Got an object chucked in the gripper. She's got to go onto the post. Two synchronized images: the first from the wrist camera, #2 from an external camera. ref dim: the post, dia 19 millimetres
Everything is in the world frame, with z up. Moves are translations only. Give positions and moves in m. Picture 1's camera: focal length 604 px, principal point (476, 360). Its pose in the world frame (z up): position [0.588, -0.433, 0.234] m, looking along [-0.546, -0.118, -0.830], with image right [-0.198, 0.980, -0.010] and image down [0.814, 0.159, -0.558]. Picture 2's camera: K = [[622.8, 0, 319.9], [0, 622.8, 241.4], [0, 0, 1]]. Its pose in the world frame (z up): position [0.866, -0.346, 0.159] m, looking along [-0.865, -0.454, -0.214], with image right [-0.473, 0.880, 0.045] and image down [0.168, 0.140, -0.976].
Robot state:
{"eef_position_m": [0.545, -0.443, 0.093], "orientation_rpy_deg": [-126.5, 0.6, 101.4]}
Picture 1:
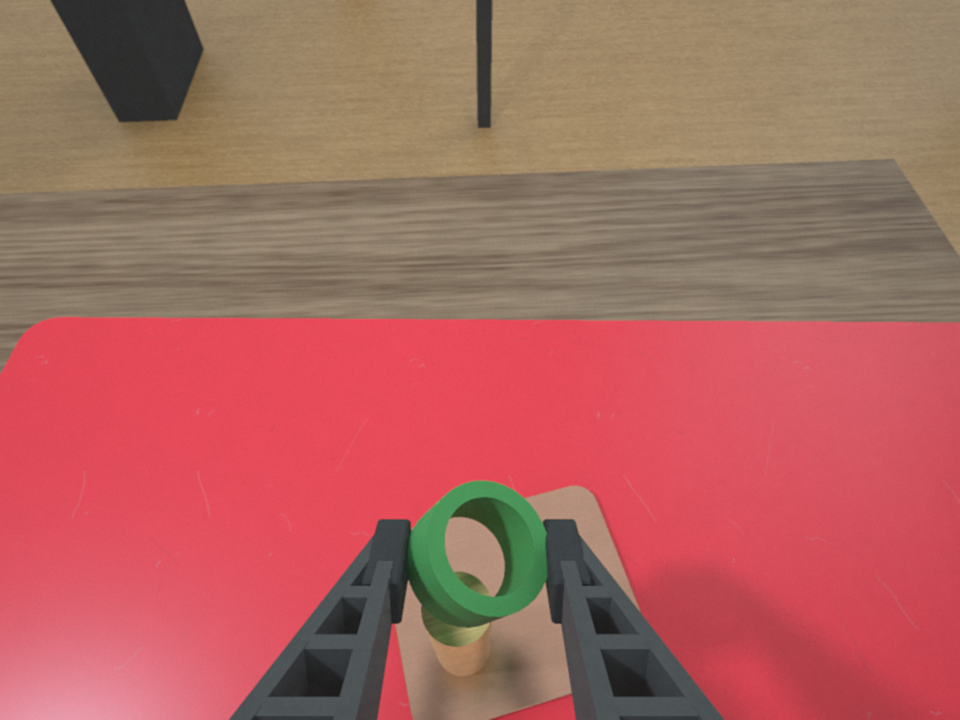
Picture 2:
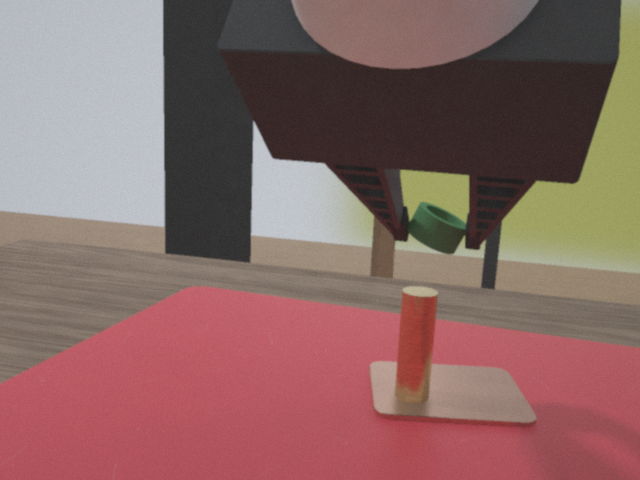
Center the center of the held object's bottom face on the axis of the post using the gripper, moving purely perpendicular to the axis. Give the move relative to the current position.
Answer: [0.005, -0.002, 0.000]
